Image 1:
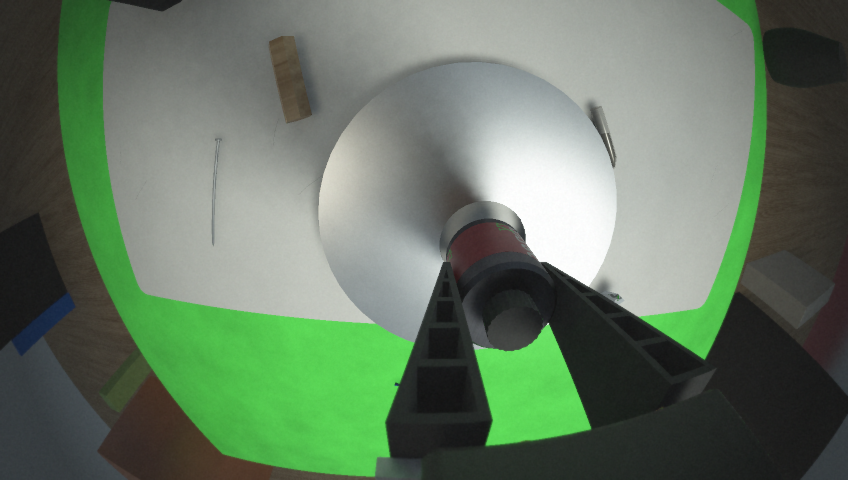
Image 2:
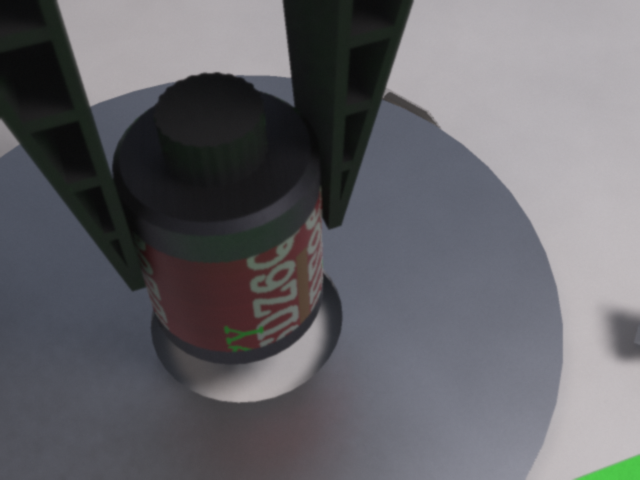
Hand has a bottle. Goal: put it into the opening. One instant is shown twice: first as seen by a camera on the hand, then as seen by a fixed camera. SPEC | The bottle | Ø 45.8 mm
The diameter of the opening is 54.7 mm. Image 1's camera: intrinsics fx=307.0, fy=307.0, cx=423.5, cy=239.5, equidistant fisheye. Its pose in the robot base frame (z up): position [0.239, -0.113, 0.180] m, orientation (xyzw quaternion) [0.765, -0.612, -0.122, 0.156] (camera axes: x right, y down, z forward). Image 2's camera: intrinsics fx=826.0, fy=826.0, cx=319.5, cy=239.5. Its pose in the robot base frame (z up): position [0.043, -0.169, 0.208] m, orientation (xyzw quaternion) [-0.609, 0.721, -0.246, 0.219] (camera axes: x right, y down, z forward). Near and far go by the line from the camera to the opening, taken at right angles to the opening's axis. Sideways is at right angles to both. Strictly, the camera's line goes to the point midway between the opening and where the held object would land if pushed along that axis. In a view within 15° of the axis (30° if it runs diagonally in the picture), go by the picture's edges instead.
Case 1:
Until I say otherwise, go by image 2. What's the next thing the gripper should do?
It's lined up and straight, so guide it straight in.
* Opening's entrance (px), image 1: (483, 243)
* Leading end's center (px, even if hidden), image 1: (485, 255)
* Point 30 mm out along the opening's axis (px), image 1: (493, 266)
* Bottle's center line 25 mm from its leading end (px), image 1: (494, 276)
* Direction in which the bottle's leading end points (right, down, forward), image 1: [0.00, -0.39, 0.92]
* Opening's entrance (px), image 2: (246, 315)
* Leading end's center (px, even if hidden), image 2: (238, 294)
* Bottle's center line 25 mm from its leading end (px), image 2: (229, 237)
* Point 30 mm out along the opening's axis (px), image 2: (236, 251)
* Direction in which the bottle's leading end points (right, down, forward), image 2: [0.02, 0.62, 0.78]
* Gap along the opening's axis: 13 mm
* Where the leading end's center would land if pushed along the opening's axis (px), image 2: (243, 320)
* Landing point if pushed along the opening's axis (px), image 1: (481, 245)
